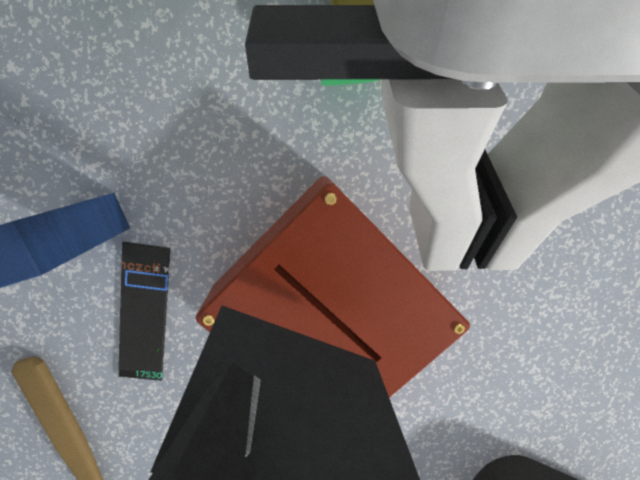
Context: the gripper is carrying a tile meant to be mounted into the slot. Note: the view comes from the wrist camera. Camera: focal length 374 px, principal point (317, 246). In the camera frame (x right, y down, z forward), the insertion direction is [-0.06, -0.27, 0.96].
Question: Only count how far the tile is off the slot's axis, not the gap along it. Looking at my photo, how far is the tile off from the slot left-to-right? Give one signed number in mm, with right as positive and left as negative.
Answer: -14.0 mm
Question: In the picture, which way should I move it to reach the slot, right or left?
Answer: right
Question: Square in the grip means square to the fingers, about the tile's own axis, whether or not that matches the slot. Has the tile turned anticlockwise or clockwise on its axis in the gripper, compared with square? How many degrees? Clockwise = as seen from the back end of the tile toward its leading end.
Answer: Anticlockwise, 18 degrees
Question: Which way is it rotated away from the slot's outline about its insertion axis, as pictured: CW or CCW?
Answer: CCW
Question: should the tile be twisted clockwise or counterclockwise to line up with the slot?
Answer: clockwise
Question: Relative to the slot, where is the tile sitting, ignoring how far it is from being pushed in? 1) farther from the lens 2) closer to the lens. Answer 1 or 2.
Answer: 2
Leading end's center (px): (299, 336)
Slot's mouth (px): (330, 315)
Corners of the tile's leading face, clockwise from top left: (221, 304), (375, 360), (372, 365), (219, 311)
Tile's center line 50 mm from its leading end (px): (303, 427)
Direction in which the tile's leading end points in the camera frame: [-0.07, -0.27, 0.96]
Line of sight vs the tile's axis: 29 degrees
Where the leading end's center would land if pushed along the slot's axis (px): (299, 315)
